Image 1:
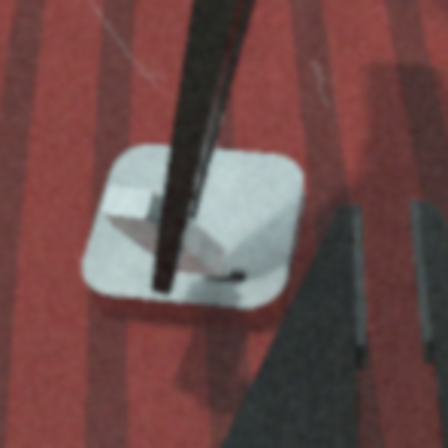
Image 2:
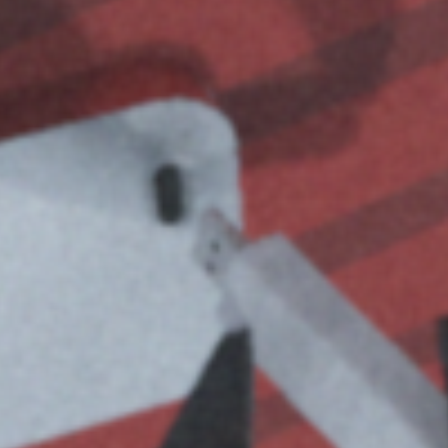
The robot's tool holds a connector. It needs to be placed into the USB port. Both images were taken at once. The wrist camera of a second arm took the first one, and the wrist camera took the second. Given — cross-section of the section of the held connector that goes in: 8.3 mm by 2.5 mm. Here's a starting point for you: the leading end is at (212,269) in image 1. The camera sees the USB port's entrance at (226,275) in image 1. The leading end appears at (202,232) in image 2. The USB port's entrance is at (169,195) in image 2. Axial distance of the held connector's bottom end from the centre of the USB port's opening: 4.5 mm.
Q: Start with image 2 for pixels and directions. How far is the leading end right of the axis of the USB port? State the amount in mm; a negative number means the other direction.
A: 1.3
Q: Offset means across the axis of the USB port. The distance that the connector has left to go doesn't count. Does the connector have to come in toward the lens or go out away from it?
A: in
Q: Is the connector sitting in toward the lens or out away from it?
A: out
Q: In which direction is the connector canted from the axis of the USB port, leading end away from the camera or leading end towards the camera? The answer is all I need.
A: towards
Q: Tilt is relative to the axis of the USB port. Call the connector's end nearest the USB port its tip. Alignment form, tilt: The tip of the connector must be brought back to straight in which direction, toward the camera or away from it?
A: The tip must be brought back 19° away from the camera.
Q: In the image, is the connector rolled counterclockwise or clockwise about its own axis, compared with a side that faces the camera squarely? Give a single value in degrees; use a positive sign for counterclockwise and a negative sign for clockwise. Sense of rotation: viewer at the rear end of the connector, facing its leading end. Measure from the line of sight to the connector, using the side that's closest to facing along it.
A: -34
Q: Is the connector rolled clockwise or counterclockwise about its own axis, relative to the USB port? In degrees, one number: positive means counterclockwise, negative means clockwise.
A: -8
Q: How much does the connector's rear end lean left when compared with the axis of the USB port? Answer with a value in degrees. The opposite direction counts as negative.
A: -16
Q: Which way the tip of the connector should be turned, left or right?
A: It should be turned to the right.
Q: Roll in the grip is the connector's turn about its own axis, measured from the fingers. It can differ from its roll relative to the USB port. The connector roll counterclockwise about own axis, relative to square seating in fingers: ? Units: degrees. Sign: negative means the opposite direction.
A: -19
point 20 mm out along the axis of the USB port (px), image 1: (218,215)
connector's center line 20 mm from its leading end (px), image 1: (174,239)
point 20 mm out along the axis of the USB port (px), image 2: (231,320)
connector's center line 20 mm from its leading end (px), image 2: (329,360)
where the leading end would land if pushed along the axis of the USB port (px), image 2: (188,206)
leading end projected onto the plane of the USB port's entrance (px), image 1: (214,282)
